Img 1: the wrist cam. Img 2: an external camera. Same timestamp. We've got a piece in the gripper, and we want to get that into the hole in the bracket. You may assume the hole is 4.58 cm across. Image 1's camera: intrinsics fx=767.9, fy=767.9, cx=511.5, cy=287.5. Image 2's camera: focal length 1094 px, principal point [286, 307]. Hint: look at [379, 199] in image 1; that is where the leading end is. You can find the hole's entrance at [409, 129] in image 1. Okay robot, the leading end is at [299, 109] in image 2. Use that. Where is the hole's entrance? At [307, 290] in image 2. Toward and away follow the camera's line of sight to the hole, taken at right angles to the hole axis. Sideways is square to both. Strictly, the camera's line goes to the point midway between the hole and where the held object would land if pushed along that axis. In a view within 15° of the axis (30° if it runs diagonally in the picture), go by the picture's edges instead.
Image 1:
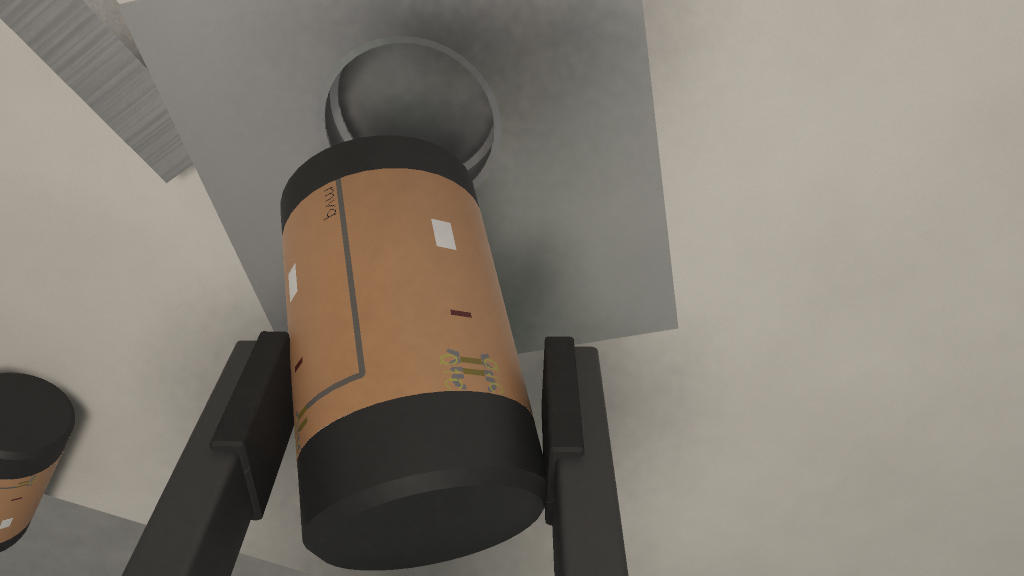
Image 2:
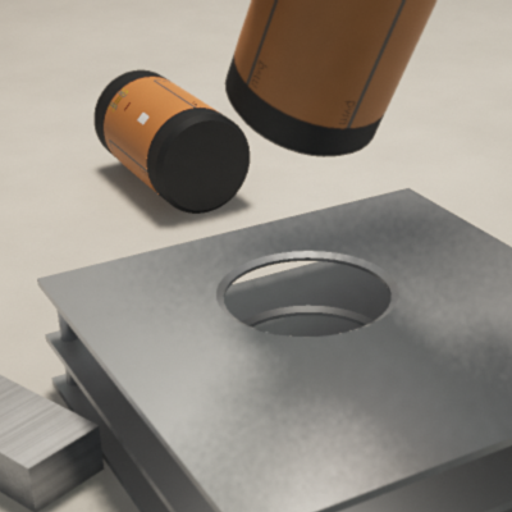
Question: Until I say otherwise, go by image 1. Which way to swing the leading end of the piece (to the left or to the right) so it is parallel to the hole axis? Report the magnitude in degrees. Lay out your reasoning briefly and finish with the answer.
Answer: Leading end at [379, 199]
50 mm back along its center line: [413, 410]
If it were straight, that would be at [331, 346]
The difference has a component of 101.1 px to the right
At about 6.04 px/mm, that's 101.1 / 6.04 = 16.7 mm
Its tail end leans asin(16.7 / 50) = 20° that way, so its leading end points to the left
Final answer: 20° right

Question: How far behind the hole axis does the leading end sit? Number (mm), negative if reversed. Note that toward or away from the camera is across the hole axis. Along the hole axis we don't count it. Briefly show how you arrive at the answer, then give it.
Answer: Image 1: leading end at [379, 199], hole at [409, 129]
Image 2: leading end at [299, 109], hole at [307, 290]
Let g be the gap along the axis, d the offset away from image 1's camera, and s the offset to the right in image 1
s ≈ -1.8 mm
In image 1 it looks 15.9 mm out along the axis: 0.4 g + 0.92 d + 0.01 s = 15.9
In image 2 it looks 46.2 mm out along the axis: 0.88 g - 0.47 d - 0.02 s = 46.2
Solving: g = 50.1 mm, d = -4.5 mm
Final answer: -4.5

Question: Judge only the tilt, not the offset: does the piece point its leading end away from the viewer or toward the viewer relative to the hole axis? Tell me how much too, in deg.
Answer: 16° toward
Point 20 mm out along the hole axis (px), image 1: [399, 161]
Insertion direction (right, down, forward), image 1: [0.01, -0.56, 0.83]
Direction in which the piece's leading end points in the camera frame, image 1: [-0.22, -0.81, 0.55]
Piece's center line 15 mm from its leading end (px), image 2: [318, 61]
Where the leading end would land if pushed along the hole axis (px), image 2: [301, 283]
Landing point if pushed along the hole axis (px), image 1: [407, 112]
